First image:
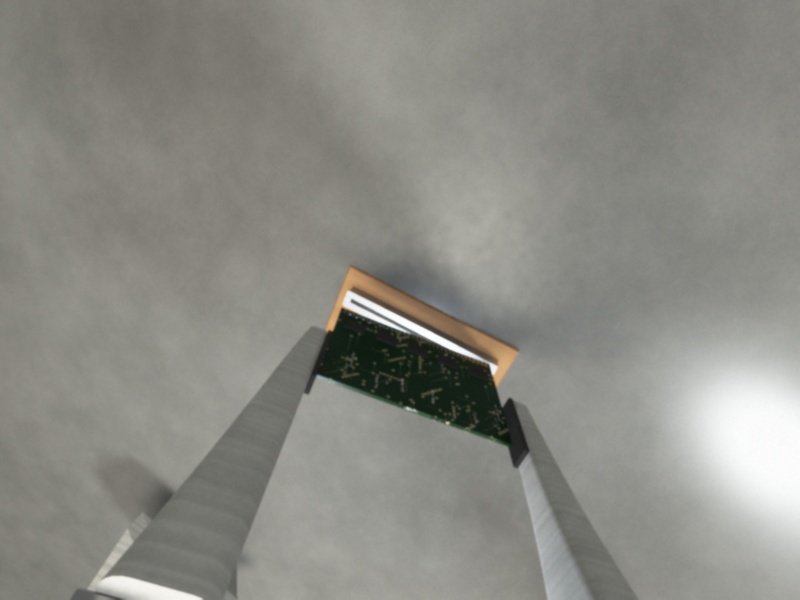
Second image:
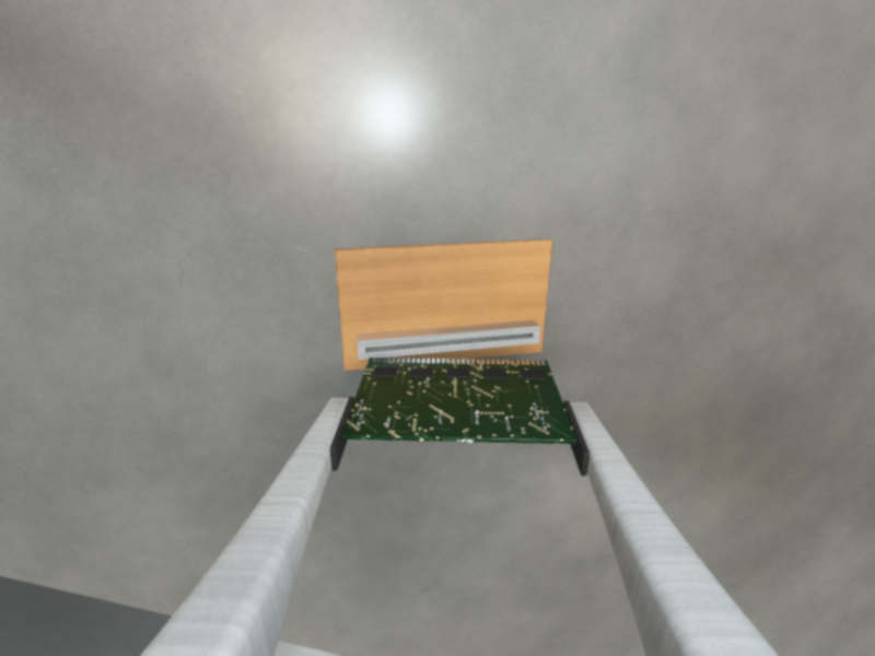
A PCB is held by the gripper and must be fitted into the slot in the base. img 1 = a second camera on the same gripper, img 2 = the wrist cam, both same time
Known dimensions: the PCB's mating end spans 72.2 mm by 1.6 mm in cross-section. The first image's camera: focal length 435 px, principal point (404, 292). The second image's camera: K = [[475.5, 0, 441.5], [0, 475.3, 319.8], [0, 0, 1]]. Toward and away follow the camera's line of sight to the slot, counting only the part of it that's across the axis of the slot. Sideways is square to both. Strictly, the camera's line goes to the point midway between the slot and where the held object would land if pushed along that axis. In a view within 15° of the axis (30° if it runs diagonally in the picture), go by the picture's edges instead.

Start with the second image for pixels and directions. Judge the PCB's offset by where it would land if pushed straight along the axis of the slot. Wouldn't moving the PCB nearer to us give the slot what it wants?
Yes
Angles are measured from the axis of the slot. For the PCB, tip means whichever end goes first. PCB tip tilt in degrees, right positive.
12
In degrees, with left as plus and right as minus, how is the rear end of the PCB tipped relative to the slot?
+12°
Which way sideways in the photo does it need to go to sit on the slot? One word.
right
